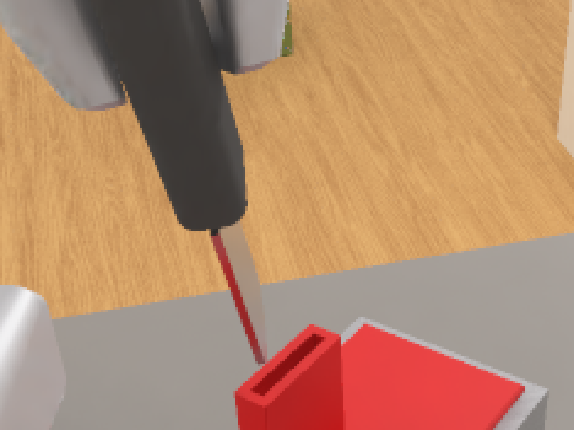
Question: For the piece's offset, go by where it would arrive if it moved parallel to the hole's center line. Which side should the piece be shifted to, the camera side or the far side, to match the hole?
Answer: The camera side, 1.8 mm.

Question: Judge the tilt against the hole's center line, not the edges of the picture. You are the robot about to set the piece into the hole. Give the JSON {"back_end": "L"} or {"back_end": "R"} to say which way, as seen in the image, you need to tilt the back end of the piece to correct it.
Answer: {"back_end": "R"}

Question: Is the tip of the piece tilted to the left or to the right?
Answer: The tip is tilted to the right.

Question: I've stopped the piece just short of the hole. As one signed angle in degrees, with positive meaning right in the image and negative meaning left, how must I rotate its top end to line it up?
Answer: 7°

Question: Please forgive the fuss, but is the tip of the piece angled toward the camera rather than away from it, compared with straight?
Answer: No

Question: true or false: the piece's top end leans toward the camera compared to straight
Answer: true

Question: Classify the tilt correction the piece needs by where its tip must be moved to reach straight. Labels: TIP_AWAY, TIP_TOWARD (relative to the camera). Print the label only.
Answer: TIP_TOWARD

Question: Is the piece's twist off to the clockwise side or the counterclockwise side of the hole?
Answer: counterclockwise

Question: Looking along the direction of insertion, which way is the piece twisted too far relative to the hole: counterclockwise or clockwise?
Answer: counterclockwise

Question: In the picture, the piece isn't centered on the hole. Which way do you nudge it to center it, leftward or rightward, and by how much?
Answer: Rightward, 5.3 mm

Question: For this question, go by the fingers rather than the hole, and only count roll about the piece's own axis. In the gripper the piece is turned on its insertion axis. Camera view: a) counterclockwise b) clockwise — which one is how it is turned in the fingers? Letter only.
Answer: b

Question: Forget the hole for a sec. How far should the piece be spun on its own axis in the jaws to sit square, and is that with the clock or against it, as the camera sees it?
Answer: 20 degrees against the clock

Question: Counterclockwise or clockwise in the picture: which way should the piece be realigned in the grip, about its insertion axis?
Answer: counterclockwise
